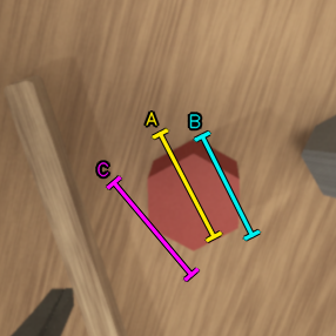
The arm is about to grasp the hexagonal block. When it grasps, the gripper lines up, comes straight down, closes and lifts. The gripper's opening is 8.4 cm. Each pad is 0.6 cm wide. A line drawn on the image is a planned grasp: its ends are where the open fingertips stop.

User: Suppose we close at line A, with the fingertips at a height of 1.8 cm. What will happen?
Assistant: It's held firmly, and lifts cleanly.
